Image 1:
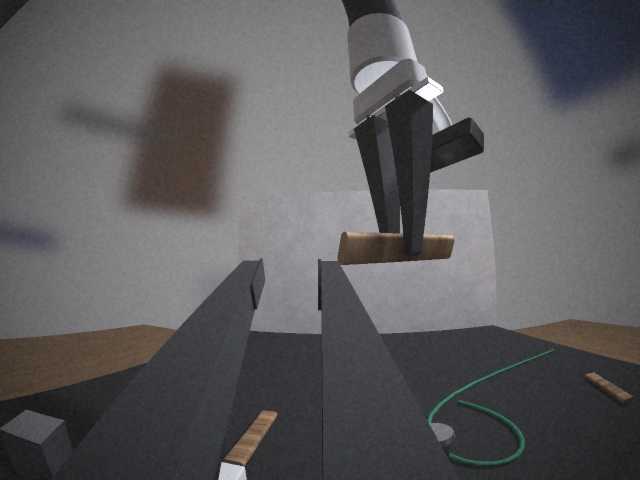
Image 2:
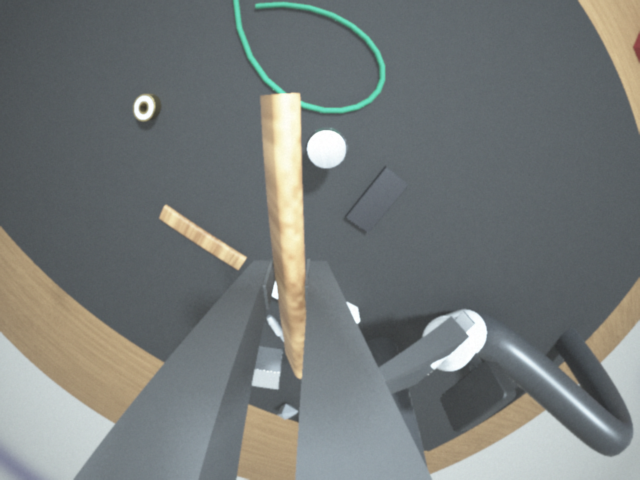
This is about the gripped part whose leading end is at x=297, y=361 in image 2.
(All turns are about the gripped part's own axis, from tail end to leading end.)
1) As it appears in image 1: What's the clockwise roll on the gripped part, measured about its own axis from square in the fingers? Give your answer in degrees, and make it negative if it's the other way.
23

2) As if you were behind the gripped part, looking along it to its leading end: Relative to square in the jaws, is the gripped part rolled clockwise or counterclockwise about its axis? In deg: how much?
Counterclockwise, 23 degrees
